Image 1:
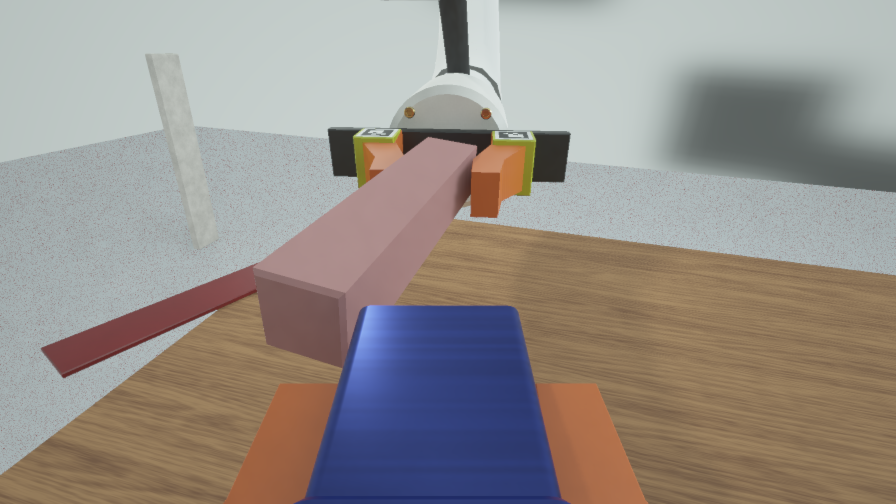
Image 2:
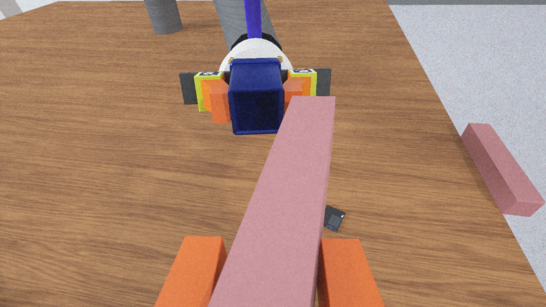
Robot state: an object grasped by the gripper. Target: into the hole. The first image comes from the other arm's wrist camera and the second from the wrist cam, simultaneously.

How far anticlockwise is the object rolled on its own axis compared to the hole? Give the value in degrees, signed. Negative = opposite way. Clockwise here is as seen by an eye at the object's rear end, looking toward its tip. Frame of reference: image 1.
5

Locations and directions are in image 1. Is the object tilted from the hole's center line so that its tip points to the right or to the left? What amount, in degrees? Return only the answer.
Left, 17°

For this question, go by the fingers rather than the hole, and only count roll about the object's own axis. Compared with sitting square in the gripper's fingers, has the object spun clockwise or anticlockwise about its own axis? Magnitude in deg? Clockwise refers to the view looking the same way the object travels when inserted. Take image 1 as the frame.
Anticlockwise, 5°

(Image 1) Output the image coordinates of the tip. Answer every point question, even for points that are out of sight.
(299, 323)

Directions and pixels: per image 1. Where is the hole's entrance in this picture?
(439, 363)

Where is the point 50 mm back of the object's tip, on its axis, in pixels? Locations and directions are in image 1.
(398, 220)

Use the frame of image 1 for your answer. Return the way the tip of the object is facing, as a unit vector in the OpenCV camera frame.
[-0.30, 0.47, -0.83]

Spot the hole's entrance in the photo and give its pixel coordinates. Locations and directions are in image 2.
(257, 113)

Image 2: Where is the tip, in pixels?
(313, 113)

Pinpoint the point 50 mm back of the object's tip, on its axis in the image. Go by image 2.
(296, 186)

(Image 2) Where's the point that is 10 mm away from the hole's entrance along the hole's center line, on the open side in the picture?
(257, 123)

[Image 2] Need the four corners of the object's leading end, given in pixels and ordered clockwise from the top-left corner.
(294, 96), (333, 97), (331, 130), (296, 128)

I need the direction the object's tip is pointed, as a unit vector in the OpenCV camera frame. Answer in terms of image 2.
[0.24, -0.62, 0.75]

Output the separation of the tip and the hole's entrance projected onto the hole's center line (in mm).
7.9 mm

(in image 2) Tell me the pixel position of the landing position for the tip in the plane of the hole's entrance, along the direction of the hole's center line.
(310, 105)

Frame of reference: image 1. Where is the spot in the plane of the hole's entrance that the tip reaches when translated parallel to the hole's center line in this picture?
(286, 351)
